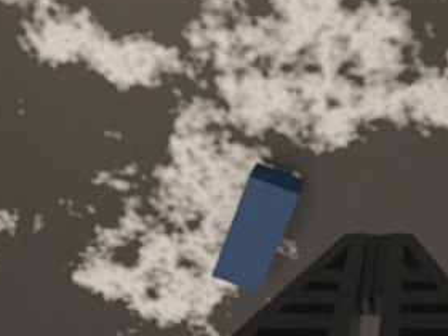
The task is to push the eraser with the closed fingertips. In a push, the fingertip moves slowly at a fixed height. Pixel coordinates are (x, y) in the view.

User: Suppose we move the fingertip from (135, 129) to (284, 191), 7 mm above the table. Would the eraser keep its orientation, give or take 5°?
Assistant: No.
